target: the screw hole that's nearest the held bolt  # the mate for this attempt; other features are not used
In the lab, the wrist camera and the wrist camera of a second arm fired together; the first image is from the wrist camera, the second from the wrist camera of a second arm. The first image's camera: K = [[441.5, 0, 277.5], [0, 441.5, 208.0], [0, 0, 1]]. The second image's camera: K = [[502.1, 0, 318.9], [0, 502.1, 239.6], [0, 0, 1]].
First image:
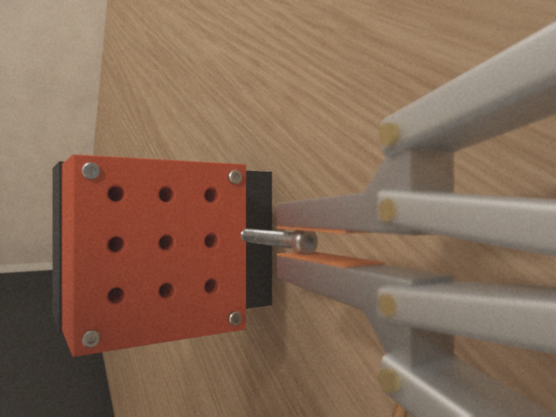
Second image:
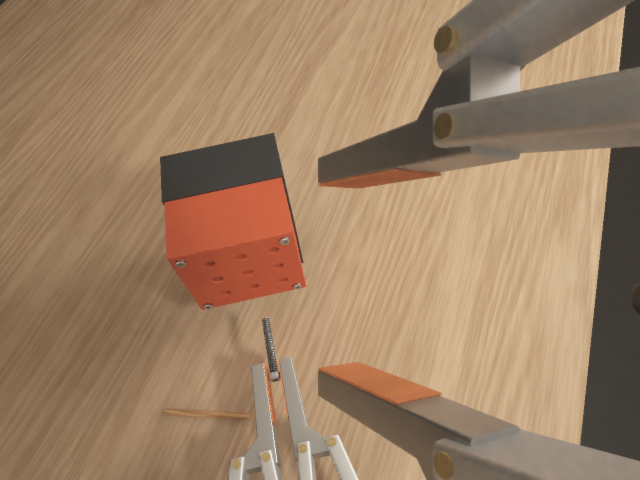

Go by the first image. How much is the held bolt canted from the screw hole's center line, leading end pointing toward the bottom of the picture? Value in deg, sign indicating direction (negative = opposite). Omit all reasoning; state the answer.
0
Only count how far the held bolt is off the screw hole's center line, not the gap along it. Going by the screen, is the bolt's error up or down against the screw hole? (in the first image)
The error is up on the screen.
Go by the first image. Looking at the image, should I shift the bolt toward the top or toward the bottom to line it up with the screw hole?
Shift it toward the bottom of the image.
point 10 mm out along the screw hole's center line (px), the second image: [256, 301]
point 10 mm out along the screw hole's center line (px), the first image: [222, 242]
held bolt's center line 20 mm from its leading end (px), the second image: [270, 350]
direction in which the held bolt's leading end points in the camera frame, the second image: [-0.20, -0.83, 0.52]
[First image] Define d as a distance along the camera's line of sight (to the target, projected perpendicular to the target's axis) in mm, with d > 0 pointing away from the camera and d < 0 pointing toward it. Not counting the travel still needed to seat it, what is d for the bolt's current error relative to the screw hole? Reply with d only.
4.3
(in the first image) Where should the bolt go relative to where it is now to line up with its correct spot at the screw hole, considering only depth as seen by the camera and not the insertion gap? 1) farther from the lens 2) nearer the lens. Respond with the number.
2
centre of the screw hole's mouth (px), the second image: [254, 287]
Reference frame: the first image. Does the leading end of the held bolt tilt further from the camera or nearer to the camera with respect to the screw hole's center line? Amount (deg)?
1° nearer
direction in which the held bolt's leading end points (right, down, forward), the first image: [-0.53, 0.00, 0.85]
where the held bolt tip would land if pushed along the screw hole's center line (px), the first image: [223, 232]
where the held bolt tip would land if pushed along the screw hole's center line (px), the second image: [261, 289]
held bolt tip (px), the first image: [246, 235]
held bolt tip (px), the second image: [265, 318]
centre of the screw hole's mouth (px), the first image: [212, 240]
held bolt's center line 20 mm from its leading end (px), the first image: [276, 238]
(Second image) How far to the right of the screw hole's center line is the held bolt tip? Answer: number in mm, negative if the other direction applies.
3.7
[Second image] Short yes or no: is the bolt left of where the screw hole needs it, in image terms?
No
